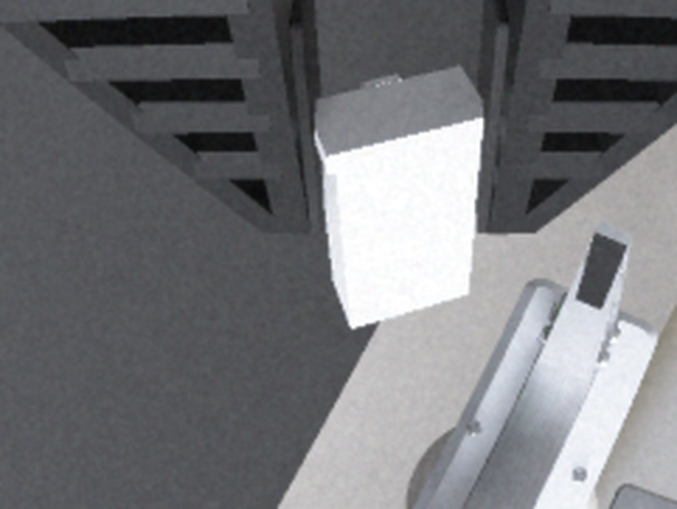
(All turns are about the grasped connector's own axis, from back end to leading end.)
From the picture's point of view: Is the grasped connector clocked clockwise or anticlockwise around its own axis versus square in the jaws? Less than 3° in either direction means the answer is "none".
Anticlockwise

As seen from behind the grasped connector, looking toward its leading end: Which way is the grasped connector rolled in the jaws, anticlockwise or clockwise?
Anticlockwise

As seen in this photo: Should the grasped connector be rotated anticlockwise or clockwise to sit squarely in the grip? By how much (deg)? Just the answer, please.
19° clockwise
